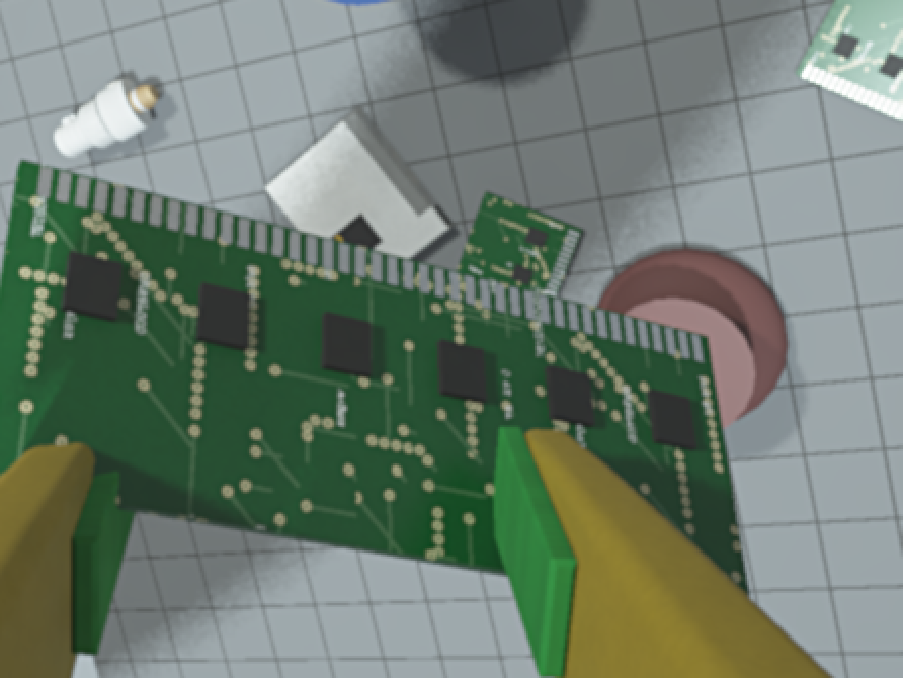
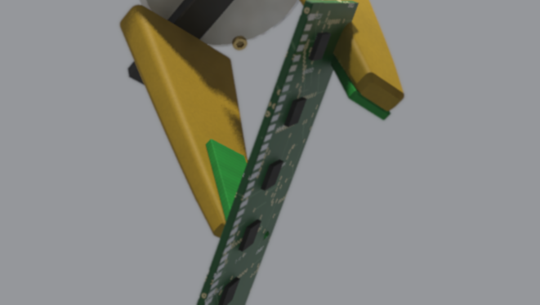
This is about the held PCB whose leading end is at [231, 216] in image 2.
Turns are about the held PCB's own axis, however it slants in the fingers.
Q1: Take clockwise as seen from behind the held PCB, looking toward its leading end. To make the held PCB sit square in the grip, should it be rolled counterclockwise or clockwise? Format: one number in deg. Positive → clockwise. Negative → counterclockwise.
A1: -23
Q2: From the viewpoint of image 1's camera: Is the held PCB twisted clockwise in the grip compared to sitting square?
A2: Yes
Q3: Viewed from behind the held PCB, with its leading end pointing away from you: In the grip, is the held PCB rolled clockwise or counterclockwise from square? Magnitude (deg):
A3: Clockwise, 23 deg
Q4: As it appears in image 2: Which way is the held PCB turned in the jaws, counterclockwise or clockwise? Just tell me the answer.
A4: Counterclockwise
